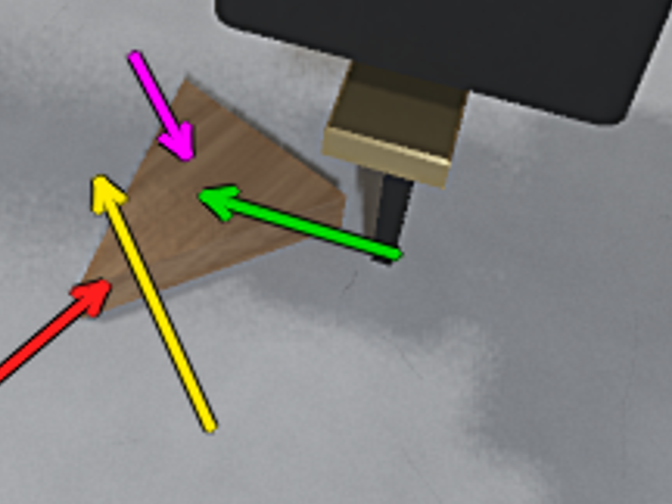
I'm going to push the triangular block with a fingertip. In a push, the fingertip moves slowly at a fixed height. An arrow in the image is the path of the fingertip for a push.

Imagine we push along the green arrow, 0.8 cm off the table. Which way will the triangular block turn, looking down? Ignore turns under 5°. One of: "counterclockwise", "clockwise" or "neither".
counterclockwise
